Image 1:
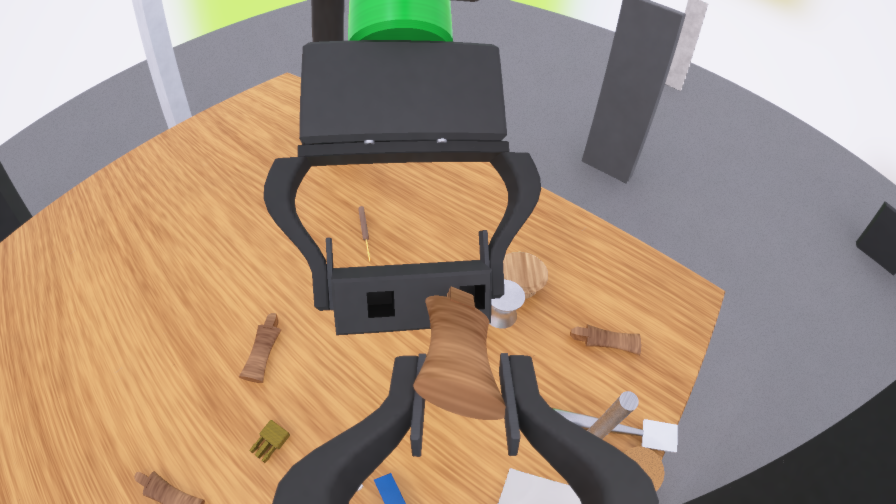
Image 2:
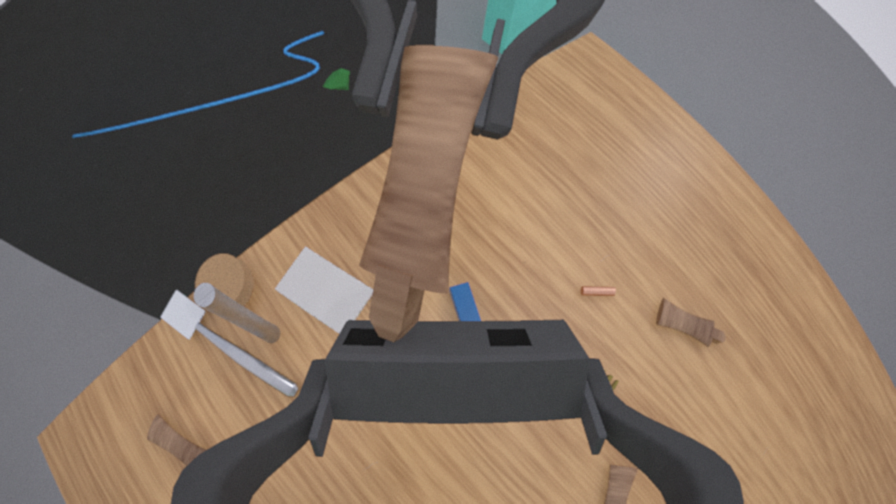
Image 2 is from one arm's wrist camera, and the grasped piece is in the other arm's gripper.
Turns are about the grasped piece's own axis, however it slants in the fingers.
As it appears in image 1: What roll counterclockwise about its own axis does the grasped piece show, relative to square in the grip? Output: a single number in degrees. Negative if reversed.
-23
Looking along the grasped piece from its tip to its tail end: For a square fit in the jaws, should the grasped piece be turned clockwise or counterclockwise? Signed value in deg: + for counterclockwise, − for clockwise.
-23
